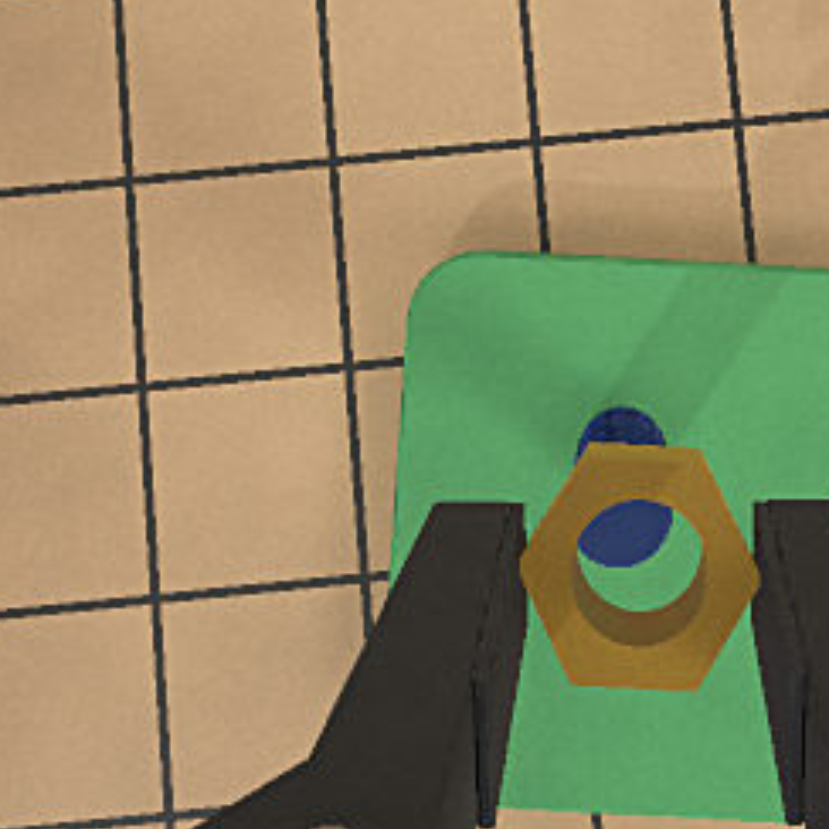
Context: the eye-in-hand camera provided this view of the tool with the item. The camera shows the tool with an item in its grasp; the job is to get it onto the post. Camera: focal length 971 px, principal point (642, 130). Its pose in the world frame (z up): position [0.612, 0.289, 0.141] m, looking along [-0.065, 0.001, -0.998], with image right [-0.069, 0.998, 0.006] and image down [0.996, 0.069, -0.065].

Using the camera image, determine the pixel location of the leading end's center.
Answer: (639, 544)

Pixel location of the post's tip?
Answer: (618, 514)

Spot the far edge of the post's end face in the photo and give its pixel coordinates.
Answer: (617, 569)

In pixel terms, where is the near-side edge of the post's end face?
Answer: (620, 460)

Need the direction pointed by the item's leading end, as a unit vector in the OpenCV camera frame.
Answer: [0.00, 0.18, 0.98]

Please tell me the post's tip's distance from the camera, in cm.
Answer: 11.3 cm

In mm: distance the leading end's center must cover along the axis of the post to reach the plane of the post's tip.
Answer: 7.5 mm

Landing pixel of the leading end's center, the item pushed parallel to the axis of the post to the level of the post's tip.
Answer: (639, 519)

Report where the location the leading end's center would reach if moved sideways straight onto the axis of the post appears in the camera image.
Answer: (617, 539)

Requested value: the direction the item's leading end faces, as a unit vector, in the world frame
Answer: [0.11, 0.01, -0.99]

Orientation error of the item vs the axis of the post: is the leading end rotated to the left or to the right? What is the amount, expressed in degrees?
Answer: 0°

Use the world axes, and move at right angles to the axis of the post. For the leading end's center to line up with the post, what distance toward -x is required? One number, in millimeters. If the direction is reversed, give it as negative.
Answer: +0.4

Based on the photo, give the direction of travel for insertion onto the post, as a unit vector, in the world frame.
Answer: [0.00, 0.00, -1.00]

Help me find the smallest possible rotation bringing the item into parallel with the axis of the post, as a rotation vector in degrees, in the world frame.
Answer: [-1, 6, 0]

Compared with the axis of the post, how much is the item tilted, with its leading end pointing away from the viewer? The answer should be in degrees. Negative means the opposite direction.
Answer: +6

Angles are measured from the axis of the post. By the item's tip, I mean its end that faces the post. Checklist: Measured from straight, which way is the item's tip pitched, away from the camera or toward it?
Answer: The tip is pitched 6° away from the camera.
